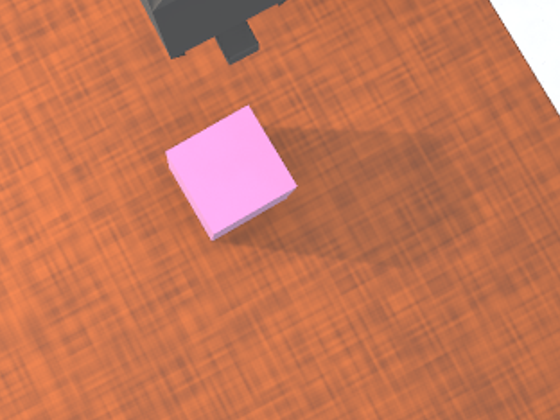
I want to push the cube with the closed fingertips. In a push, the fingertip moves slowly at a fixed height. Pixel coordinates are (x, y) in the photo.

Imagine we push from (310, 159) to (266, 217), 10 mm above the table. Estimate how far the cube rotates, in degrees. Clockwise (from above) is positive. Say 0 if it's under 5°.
23

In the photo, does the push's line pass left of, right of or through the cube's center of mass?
Right of it

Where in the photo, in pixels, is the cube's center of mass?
(229, 176)

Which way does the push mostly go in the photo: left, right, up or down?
down
